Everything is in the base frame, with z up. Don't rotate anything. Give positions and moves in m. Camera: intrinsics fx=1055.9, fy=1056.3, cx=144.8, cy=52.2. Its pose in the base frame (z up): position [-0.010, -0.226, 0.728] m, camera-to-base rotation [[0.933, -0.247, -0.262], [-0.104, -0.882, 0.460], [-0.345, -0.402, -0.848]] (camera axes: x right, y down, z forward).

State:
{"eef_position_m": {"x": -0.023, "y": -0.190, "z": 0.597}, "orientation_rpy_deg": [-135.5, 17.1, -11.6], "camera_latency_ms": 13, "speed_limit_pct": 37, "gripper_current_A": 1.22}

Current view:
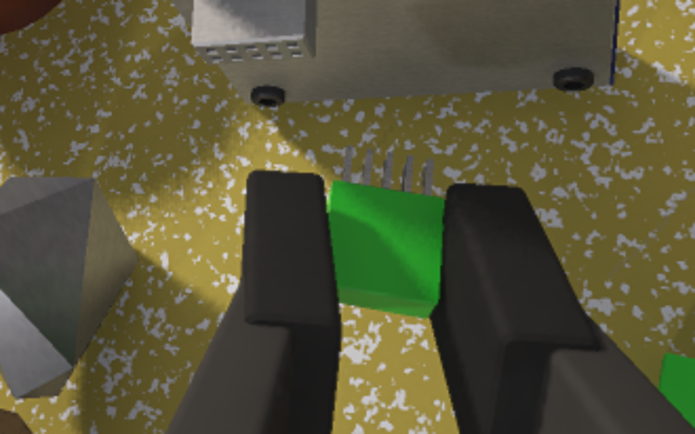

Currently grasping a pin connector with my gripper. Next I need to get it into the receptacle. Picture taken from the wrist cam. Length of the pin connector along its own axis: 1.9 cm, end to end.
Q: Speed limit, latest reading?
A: 37%

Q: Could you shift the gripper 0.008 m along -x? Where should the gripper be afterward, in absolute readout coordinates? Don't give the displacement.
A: {"x": -0.031, "y": -0.190, "z": 0.597}

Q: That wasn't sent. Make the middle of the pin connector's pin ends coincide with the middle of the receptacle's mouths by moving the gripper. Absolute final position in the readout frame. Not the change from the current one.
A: {"x": -0.035, "y": -0.179, "z": 0.615}
